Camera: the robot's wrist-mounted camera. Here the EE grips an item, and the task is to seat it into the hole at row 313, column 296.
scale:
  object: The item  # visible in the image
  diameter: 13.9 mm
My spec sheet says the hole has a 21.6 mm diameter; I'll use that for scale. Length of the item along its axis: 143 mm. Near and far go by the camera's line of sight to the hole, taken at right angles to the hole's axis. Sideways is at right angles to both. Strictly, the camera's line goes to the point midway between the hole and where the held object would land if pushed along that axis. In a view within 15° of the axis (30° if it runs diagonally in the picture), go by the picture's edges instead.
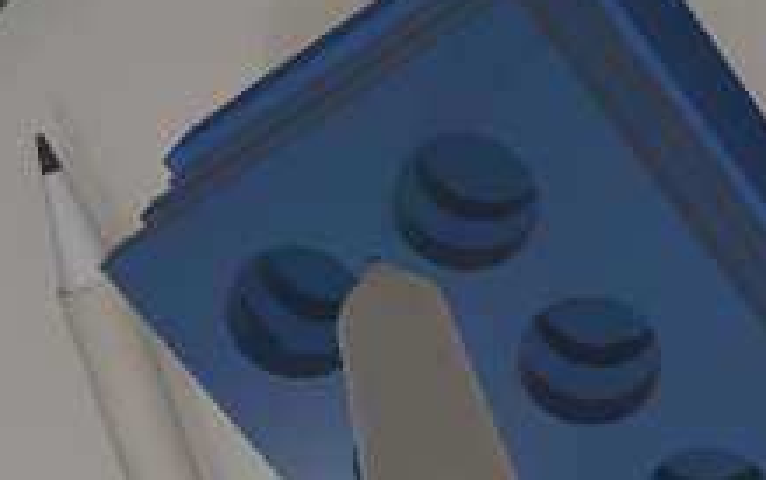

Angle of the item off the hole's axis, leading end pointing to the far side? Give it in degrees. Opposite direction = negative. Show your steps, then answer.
Leading end at (375, 260)
50 mm back along its center line: (406, 370)
If it were straight, that would be at (289, 451)
The difference has a component of 108.1 px to the near side
At about 7.72 px/mm, that's 108.1 / 7.72 = 14.0 mm
Its back end leans asin(14.0 / 50) = 16° that way, so its leading end points to the far side
=> 16
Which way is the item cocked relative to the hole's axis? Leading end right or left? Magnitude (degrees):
left, 9°
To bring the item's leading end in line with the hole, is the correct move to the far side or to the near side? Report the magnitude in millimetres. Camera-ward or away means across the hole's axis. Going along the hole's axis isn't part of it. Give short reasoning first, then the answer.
Leading end at (375, 260), hole at (296, 313)
Gap along the axis ≈ 2.7 mm
Pushed straight in, it lands at (379, 252)
Its miss has a component of 89.1 px to the near side
Scale that way ≈ 6.18 px/mm
Offset = 89.1 / 6.18 = 14.4 mm
=> far side, 14.4 mm
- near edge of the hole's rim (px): (325, 253)
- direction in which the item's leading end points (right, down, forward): [-0.27, -0.08, 0.96]
